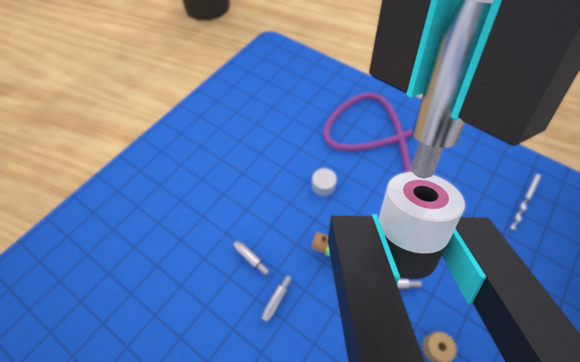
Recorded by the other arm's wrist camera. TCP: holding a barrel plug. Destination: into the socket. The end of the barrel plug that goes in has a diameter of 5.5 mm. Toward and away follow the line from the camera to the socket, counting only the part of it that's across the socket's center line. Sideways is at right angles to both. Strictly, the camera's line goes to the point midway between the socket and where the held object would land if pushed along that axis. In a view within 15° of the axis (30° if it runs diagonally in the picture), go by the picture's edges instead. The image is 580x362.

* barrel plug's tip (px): (421, 173)
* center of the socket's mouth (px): (425, 193)
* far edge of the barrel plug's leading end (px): (422, 169)
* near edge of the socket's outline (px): (423, 200)
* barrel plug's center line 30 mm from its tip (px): (463, 51)
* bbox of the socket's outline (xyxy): [413, 185, 438, 201]
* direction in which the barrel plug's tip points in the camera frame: [-0.03, 0.78, 0.63]
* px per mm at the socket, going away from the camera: 2.4
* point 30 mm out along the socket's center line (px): (467, 81)
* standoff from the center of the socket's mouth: 5.4 mm
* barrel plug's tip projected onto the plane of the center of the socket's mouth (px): (415, 189)
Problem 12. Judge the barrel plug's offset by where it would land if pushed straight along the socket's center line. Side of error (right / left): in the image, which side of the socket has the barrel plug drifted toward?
Left
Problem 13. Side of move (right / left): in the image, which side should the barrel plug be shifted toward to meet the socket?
Right
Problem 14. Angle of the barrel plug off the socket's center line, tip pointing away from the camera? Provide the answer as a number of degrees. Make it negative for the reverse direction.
0
